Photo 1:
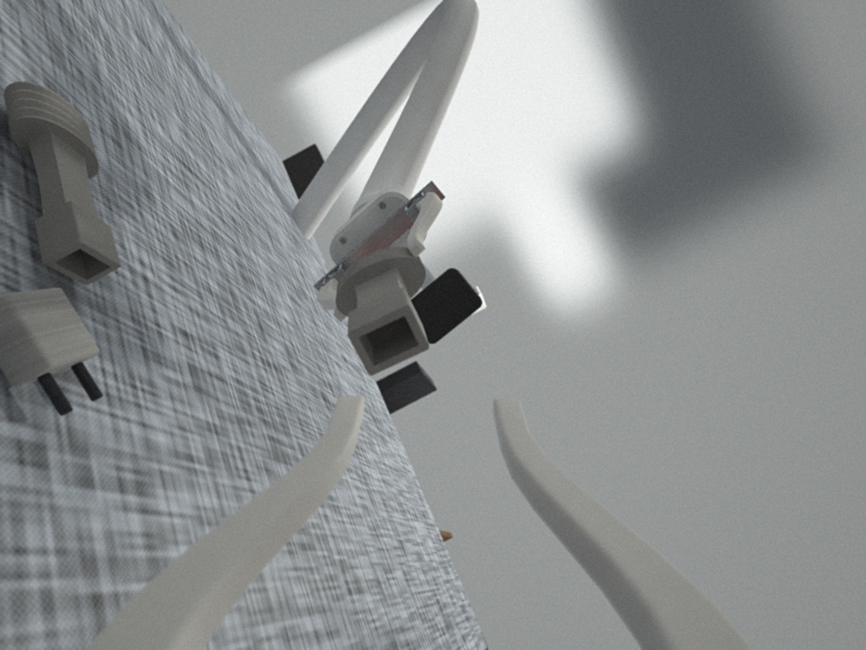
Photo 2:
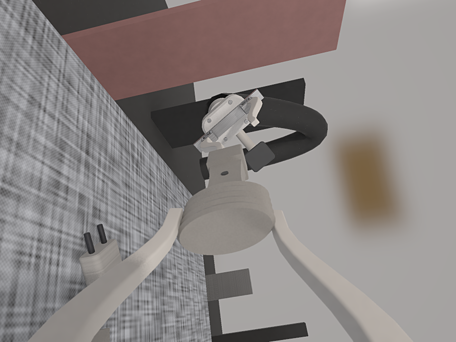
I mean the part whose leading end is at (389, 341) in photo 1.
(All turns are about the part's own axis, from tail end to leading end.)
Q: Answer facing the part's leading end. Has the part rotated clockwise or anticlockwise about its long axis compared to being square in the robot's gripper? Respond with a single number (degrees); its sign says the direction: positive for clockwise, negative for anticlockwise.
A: 16

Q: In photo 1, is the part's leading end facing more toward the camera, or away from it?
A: toward
